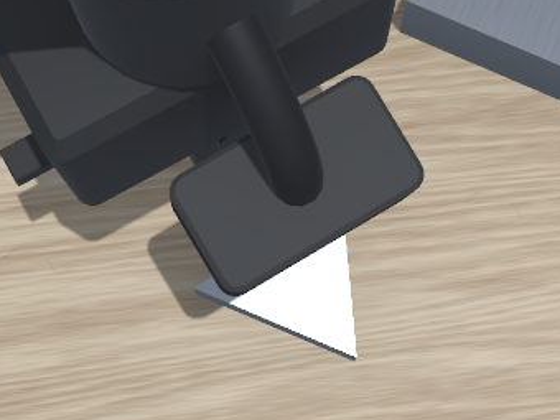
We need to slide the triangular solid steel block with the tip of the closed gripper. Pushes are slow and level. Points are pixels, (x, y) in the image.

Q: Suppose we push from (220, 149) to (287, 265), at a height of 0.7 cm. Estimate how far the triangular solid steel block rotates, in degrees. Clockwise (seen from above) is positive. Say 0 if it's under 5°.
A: 0
